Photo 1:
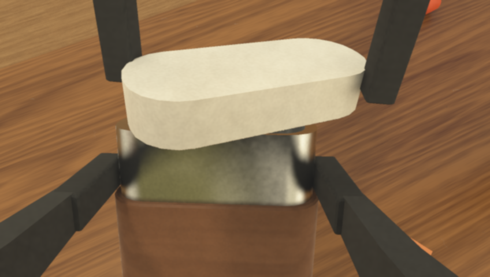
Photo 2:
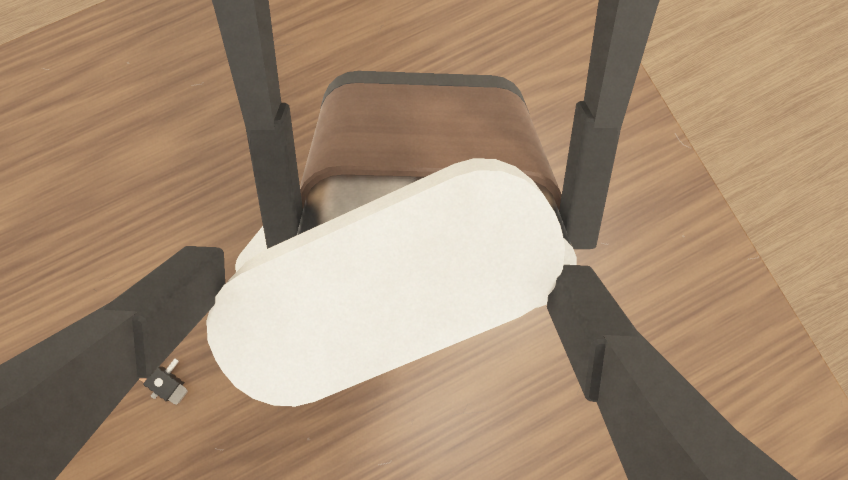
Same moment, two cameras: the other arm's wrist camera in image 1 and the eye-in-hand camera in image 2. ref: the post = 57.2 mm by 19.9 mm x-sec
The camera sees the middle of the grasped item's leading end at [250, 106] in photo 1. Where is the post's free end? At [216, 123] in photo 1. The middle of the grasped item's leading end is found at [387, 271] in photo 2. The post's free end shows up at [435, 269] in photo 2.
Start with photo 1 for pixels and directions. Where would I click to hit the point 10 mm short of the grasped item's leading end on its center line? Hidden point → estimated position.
[253, 72]

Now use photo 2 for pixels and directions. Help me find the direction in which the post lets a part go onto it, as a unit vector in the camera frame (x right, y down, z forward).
[-0.03, -0.57, 0.82]

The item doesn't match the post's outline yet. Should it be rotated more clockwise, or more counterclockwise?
It should be rotated more clockwise.

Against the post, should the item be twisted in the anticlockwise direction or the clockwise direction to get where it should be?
clockwise

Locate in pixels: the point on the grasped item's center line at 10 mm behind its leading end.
[382, 290]

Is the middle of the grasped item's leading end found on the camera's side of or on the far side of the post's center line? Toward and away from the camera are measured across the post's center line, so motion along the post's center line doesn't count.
Camera's side

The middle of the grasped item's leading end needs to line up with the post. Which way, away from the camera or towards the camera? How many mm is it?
Away, 4.6 mm

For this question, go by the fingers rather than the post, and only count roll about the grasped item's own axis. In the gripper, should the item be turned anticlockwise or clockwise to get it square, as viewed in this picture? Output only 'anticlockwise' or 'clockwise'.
clockwise

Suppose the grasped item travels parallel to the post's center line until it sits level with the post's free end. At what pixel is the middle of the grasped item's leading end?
[387, 252]

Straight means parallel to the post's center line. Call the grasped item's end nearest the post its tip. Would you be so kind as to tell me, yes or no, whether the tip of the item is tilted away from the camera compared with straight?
Yes

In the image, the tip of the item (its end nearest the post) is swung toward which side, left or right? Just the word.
right

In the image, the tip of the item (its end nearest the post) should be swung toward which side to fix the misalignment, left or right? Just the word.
left

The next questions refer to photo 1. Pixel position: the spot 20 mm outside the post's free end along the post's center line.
[216, 52]

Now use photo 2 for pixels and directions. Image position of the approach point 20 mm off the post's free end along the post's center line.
[439, 339]

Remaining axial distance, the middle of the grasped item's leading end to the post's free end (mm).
6.1 mm

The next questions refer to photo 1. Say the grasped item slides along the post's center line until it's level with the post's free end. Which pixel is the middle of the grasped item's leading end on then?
[249, 128]

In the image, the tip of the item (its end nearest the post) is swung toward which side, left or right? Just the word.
left

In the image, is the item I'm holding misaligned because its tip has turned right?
No
